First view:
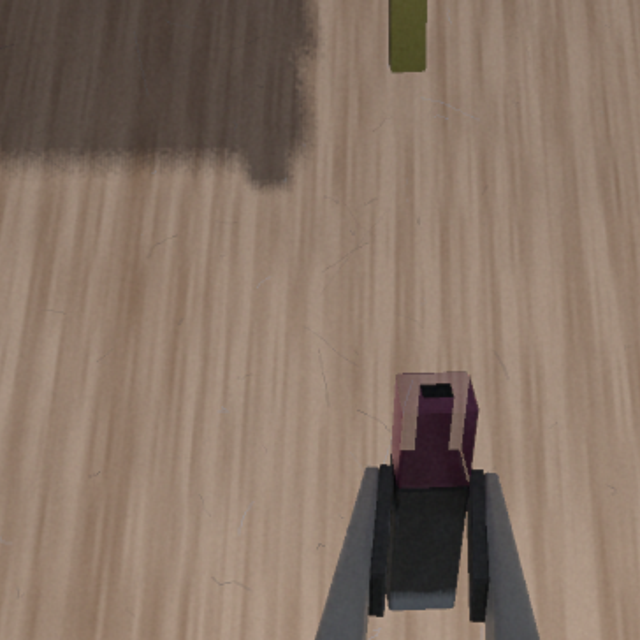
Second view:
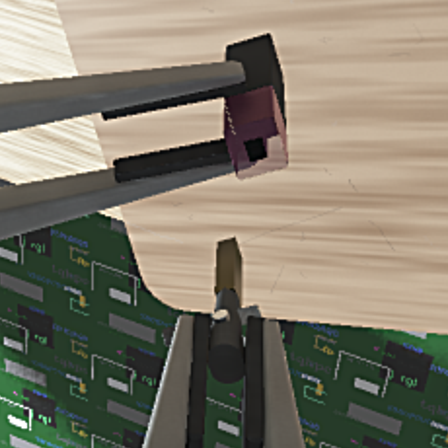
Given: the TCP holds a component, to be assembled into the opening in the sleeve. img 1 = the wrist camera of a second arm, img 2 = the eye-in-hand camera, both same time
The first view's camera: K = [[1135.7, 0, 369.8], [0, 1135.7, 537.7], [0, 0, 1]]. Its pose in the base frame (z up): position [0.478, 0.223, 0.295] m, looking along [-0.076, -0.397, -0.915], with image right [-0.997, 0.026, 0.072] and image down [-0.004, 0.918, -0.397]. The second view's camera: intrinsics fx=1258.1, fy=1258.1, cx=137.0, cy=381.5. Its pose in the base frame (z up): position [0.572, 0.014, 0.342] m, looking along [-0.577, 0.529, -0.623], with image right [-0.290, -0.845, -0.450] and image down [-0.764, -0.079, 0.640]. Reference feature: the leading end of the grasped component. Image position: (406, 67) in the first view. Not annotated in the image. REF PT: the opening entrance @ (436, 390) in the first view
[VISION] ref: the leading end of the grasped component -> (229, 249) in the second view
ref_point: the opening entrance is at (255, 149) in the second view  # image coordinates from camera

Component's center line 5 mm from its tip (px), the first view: (407, 25)
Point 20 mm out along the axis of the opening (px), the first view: (447, 275)
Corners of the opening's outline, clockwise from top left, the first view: (419, 384), (450, 383), (454, 397), (422, 398)
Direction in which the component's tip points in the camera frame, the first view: [0.01, 0.74, 0.67]
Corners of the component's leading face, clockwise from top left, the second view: (217, 241), (235, 236), (242, 258), (224, 262)
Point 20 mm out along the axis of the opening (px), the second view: (256, 198)
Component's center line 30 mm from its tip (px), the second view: (226, 346)
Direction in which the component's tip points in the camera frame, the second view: [0.08, -0.56, 0.82]
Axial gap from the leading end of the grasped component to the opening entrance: 50.3 mm
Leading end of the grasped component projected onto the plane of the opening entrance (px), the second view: (232, 117)
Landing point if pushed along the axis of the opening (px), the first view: (387, 401)
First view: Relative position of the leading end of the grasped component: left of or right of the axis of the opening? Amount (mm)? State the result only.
Left, 7.5 mm
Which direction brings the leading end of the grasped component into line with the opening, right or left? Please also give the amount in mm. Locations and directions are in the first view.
Right, 7.5 mm
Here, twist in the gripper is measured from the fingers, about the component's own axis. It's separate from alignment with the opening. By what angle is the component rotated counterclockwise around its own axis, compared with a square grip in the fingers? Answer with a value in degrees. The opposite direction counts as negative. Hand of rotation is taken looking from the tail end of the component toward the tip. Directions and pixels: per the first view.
20.3
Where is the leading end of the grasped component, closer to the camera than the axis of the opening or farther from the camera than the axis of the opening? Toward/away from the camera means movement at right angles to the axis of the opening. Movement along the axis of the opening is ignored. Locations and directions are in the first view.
Closer
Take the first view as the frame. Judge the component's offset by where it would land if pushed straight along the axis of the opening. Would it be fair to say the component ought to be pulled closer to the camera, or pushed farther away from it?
pushed
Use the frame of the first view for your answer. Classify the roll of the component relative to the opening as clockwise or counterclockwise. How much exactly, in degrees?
0.0°
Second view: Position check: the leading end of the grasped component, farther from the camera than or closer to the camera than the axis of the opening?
Closer
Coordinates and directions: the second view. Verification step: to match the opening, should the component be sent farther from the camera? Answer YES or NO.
YES
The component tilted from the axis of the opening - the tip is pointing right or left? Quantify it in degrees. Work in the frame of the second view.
Right, 0.3°
